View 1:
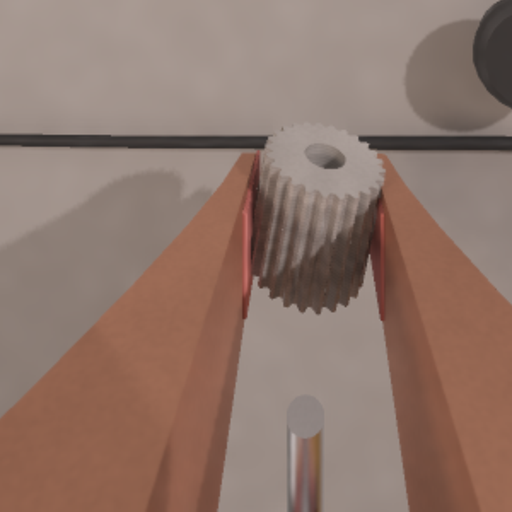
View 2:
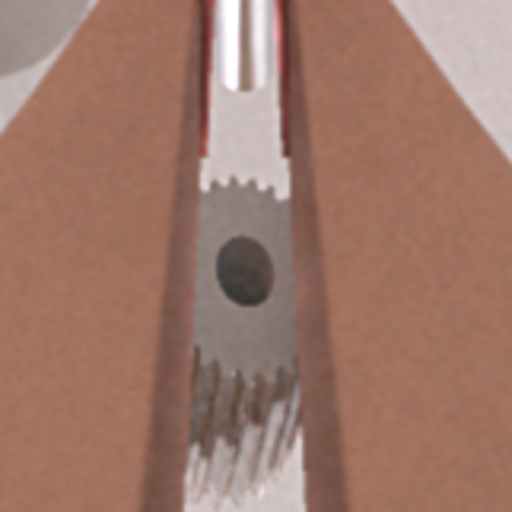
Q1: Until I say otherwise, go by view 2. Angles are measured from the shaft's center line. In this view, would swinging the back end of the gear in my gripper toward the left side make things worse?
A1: Yes
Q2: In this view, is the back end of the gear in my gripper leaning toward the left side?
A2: Yes
